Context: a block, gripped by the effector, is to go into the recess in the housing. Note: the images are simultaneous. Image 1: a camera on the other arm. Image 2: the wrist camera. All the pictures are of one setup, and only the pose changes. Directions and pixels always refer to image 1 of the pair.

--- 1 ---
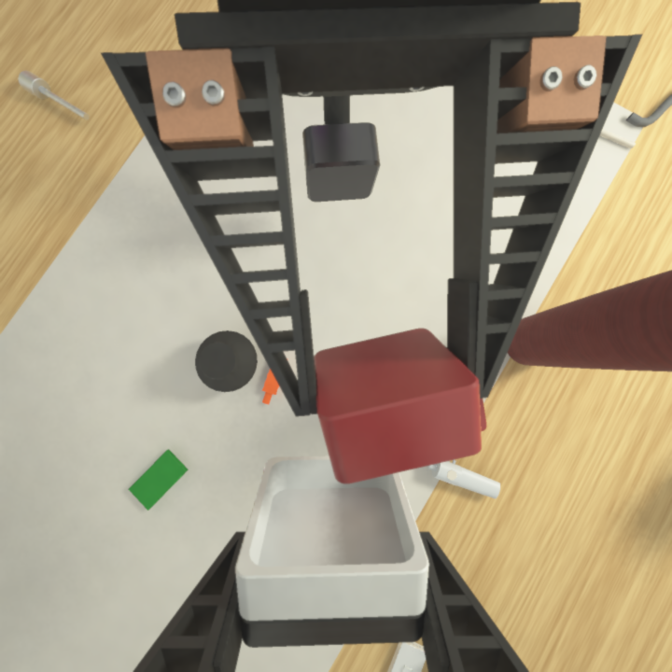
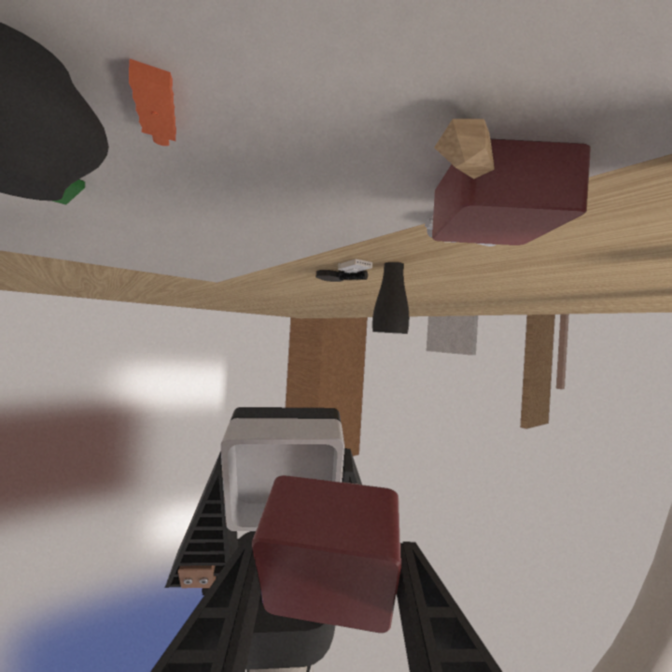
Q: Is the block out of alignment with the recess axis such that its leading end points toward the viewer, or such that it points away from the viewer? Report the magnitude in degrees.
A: away, 10°
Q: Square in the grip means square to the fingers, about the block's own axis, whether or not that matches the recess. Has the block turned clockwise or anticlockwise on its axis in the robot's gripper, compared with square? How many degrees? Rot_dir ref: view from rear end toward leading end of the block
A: 0°
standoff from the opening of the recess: 22.7 mm

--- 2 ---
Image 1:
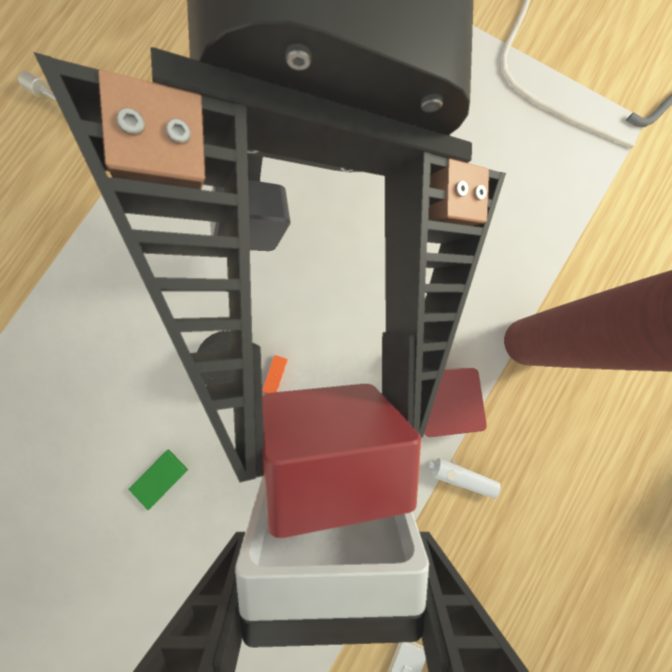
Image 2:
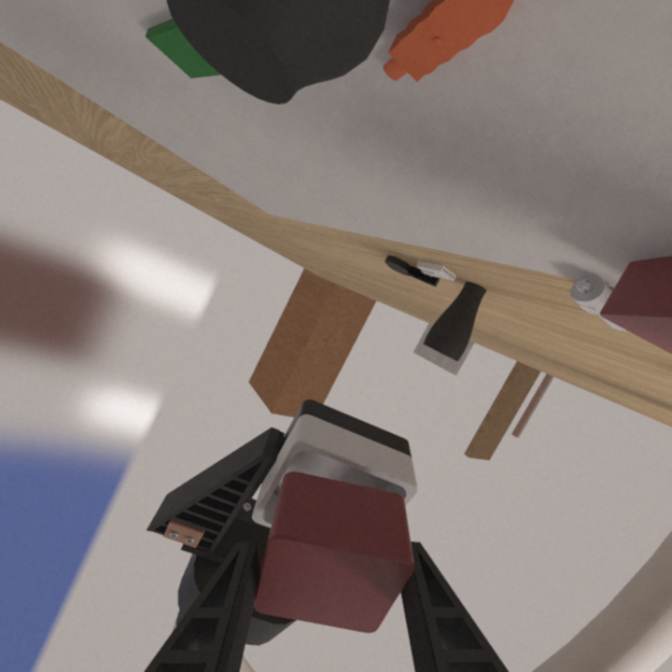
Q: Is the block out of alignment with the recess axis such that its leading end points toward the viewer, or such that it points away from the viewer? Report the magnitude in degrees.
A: 0°
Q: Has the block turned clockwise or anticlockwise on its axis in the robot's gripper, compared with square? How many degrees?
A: clockwise, 13°
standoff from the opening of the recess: 7.3 mm
